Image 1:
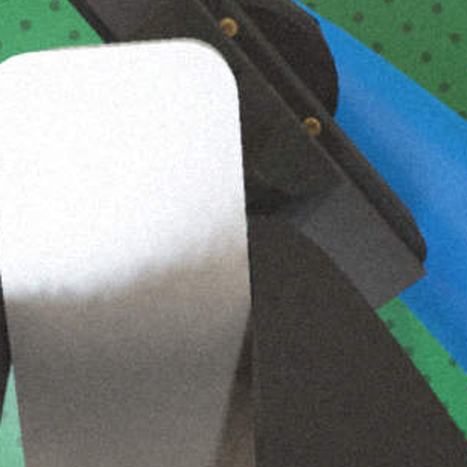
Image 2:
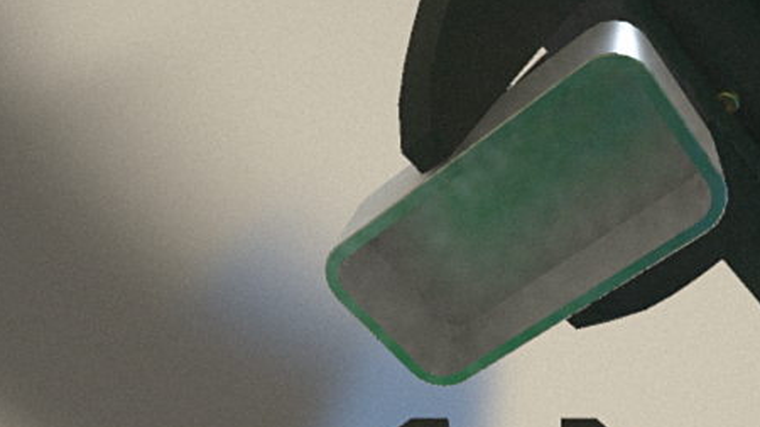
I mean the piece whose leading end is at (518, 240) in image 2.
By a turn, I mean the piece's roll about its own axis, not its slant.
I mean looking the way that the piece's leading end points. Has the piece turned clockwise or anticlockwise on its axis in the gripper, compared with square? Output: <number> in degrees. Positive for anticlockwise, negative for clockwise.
4.2
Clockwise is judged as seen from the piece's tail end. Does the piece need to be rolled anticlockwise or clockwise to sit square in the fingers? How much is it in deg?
clockwise, 4.2 deg
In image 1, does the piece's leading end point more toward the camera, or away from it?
away
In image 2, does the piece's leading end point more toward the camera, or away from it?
toward
